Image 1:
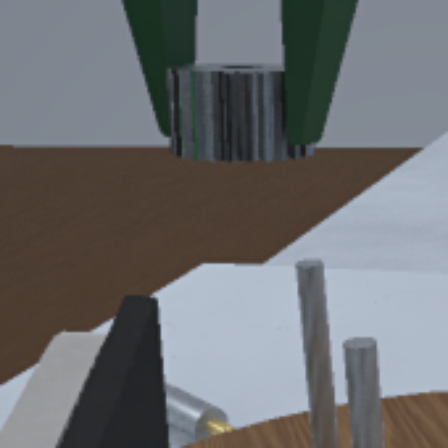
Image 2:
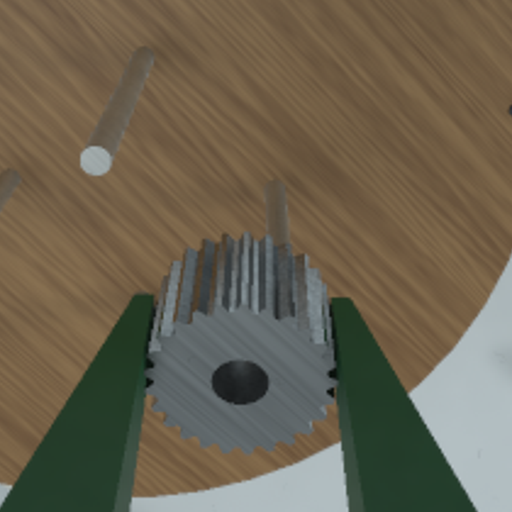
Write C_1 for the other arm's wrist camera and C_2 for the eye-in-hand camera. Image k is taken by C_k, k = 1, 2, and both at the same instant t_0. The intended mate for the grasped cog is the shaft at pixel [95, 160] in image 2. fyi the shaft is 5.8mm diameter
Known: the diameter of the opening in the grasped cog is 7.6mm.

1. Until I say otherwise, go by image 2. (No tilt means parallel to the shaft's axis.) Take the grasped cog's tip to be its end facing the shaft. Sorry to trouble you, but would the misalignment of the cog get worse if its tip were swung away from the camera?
No
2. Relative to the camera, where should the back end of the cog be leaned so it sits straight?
Toward the camera
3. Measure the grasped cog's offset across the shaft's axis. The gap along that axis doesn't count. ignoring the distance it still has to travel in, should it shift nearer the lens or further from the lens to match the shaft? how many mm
nearer the lens, 3.0 mm
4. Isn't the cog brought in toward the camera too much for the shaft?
No
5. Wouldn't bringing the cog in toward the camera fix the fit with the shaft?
Yes
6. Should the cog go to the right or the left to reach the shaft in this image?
The left
